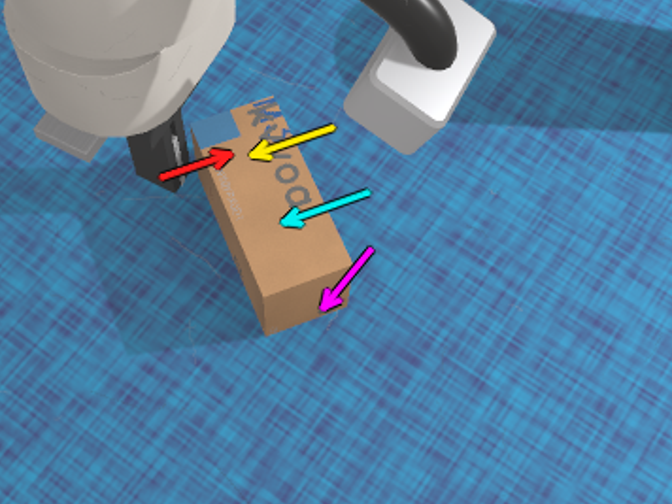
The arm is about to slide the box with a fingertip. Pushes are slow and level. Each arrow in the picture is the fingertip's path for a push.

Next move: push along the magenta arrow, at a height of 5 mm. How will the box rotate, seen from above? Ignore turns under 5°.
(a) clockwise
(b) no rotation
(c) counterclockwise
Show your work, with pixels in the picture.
The push goes from (370, 249) to (323, 307).
In the picture, it goes mostly down.
The center of mass is at (269, 216). Projected to the push's height, it's at (270, 233).
The push's line passes right of the center of mass.
Pushing down, right of the center of mass, turns it clockwise.
Answer: a
